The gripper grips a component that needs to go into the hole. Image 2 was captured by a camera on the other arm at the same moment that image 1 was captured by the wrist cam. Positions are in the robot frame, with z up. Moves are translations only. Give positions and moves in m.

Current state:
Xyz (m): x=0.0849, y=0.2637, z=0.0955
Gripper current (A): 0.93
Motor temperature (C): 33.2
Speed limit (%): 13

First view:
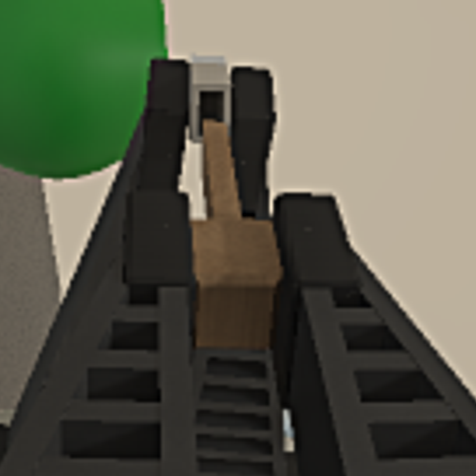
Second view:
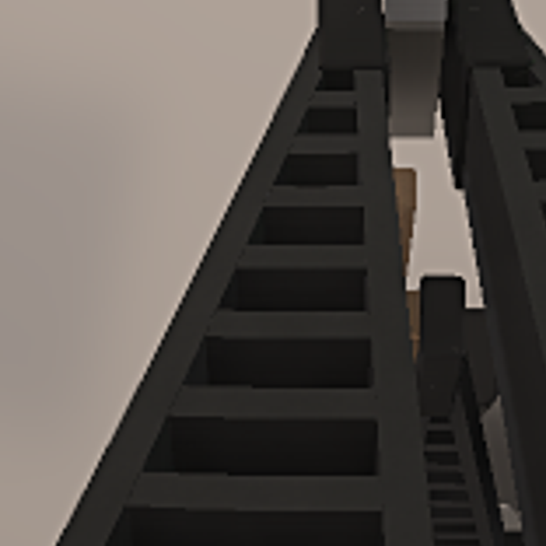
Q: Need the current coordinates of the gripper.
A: x=0.0849, y=0.2637, z=0.0955

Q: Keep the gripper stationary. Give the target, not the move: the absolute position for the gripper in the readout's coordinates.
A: x=0.0849, y=0.2637, z=0.0955
